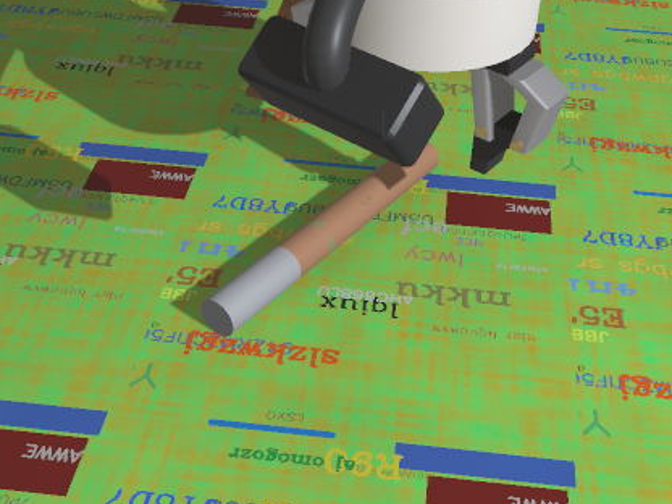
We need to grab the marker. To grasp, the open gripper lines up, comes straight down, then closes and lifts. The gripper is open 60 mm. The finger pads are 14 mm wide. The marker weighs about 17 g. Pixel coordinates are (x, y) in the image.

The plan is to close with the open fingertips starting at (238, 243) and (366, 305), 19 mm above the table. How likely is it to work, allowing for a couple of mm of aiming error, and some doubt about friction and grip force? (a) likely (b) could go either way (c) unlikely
c
